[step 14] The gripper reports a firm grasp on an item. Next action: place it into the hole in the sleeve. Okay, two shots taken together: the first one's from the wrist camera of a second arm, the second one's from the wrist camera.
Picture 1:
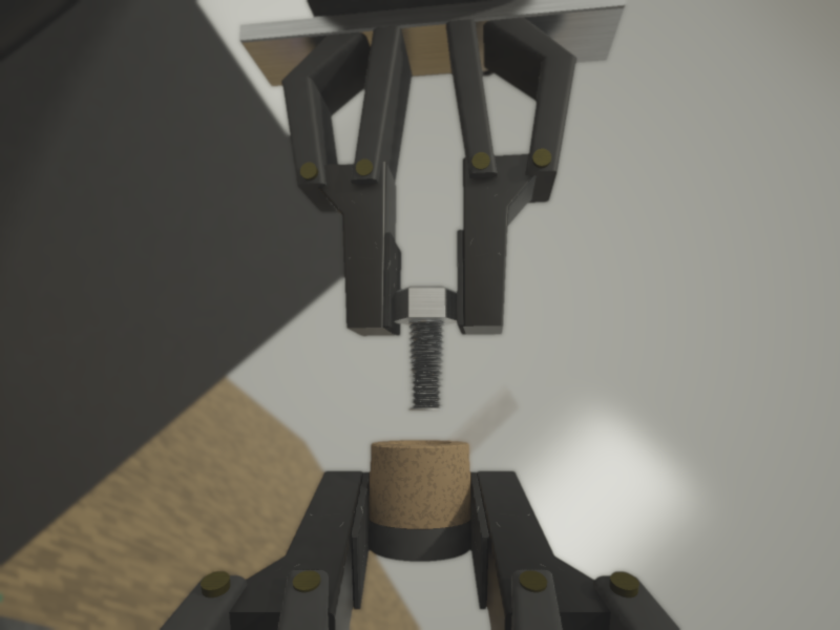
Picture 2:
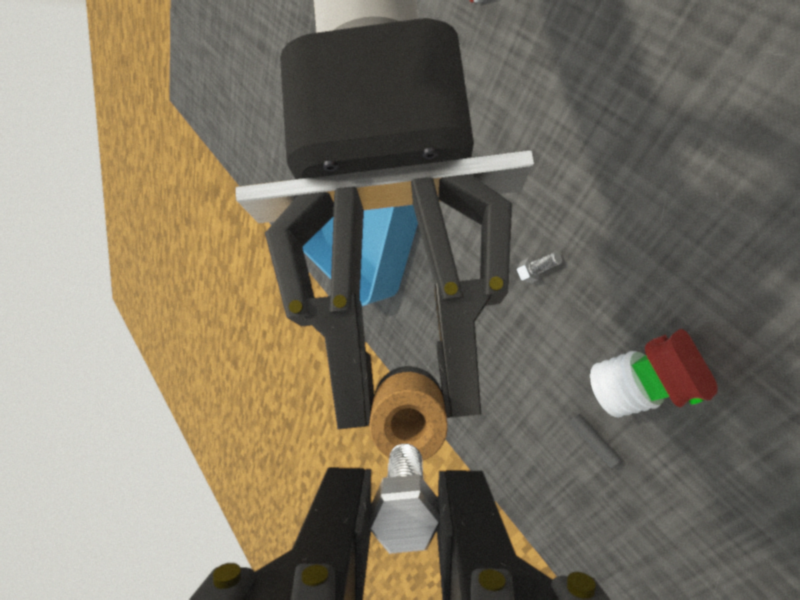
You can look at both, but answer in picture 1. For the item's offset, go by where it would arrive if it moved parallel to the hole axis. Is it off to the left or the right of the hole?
right
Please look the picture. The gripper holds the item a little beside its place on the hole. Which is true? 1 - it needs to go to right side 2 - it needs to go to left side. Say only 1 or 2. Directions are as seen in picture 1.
2
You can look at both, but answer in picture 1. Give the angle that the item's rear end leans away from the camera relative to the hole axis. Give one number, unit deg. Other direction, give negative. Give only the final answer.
0
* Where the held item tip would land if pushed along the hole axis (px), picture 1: (426, 440)
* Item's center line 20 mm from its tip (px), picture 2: (405, 497)
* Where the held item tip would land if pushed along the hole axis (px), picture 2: (405, 446)
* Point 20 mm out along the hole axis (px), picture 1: (420, 360)
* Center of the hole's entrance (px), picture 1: (420, 442)
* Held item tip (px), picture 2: (405, 458)
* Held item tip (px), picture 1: (426, 411)
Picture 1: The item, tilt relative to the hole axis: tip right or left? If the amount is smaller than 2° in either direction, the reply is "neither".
neither
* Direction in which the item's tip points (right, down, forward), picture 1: [0.00, 0.99, -0.17]
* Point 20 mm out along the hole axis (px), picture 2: (408, 460)
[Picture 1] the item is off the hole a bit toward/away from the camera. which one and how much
away, 6.1 mm
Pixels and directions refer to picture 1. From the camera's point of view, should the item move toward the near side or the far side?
Toward the near side.
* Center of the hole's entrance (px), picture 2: (408, 427)
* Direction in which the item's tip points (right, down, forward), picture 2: [0.02, -0.18, 0.98]
